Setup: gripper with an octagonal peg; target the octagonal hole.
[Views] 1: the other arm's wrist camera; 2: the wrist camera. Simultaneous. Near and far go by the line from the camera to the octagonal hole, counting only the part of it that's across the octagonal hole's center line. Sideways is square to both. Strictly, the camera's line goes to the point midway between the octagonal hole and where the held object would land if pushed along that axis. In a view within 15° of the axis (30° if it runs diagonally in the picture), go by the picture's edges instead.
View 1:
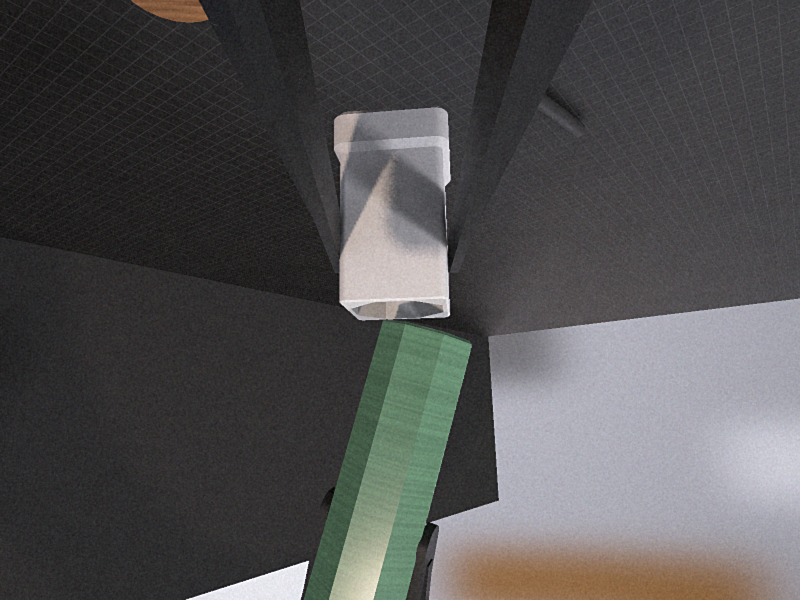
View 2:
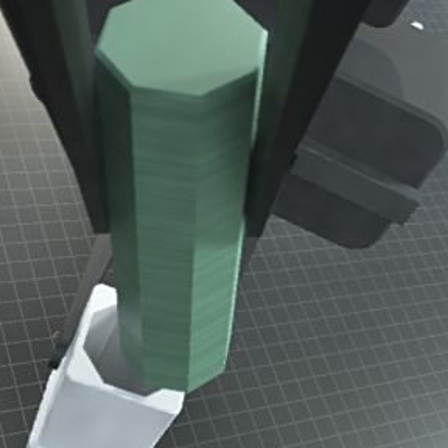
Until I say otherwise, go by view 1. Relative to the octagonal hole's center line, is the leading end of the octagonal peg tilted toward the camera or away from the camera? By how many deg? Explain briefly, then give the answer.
If it were straight, the octagonal peg would be seen about 81° from end-on
It's seen about 85° from end-on
Its back end leans 85 - 81 = 4° away from the camera, so its leading end points toward the camera
Answer: Toward, 4°
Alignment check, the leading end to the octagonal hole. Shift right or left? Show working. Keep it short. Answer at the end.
Leading end at [428, 331], octagonal hole at [398, 310]
Gap along the axis ≈ 5.3 mm
Pushed straight in, it lands at [428, 309]
Its miss has a component of 29.7 px right
Scale that way ≈ 4.26 px/mm
Offset = 29.7 / 4.26 = 7.0 mm
Answer: Left
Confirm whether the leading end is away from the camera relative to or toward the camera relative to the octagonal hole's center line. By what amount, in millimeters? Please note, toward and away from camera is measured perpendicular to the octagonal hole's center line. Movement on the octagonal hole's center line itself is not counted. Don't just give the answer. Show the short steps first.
View 1: leading end at [428, 331], octagonal hole at [398, 310]
View 2: leading end at [176, 345], octagonal hole at [136, 346]
Let g be the gap along the axis, d the offset away from view 1's camera, and s the offset to the right in view 1
s ≈ 7.0 mm
In view 1 it looks 5.1 mm out along the axis: 0.98 g + 0.19 d - 0.01 s = 5.1
In view 2 it looks 4.0 mm out along the axis: 0.53 g - 0.84 d + 0.11 s = 4.0
Solving: g = 5.4 mm, d = -0.5 mm
Answer: Toward, 0.5 mm
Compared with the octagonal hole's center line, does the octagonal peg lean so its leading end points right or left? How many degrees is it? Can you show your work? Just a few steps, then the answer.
Leading end at [428, 331]
50 mm back along its center line: [369, 550]
If it were straight, that would be at [435, 564]
The difference has a component of 66.2 px left
At about 4.62 px/mm, that's 66.2 / 4.62 = 14.3 mm
Its back end leans asin(14.3 / 50) = 17° that way, so its leading end points right
Answer: Right, 17°
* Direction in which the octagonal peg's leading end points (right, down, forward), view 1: [0.27, -0.95, 0.13]
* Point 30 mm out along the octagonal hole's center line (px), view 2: [181, 266]
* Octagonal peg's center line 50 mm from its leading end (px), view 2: [179, 175]
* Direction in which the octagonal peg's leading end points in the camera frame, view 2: [-0.03, 0.56, 0.83]
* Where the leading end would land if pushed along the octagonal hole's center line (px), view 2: [168, 357]
